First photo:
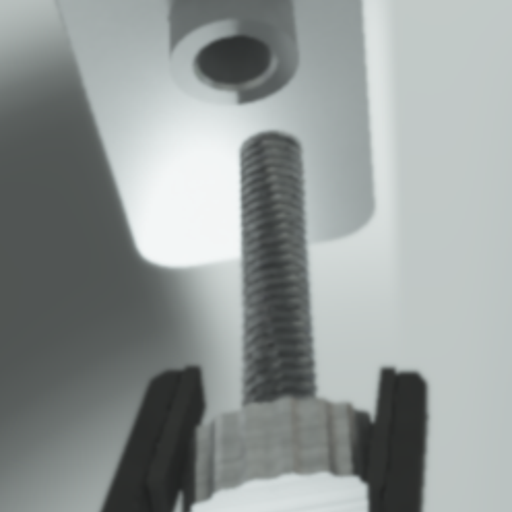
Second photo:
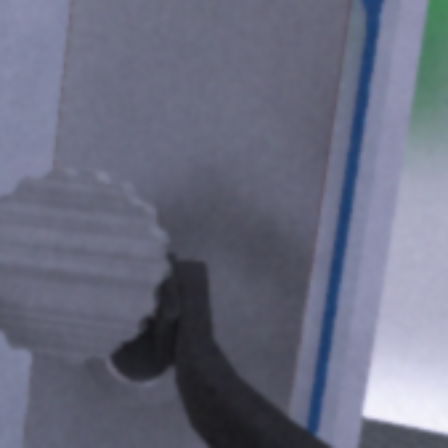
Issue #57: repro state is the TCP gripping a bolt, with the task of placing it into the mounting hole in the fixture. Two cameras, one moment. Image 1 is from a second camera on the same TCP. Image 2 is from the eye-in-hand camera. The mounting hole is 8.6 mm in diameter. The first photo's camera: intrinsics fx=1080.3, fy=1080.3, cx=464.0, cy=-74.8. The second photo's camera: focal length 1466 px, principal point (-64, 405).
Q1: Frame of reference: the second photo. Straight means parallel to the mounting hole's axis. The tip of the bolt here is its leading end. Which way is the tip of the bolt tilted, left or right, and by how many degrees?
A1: Left, 2.5 degrees

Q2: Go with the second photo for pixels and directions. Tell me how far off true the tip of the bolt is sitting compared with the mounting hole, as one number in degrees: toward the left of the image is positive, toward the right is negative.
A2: 2.5°

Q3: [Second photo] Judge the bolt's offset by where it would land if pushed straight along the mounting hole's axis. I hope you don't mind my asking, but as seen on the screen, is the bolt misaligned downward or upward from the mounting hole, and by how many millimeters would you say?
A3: Upward, 13.2 mm

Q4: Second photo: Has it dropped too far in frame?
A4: No

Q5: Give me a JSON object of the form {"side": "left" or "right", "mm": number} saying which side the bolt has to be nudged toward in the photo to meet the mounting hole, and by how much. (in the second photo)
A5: {"side": "right", "mm": 1.3}
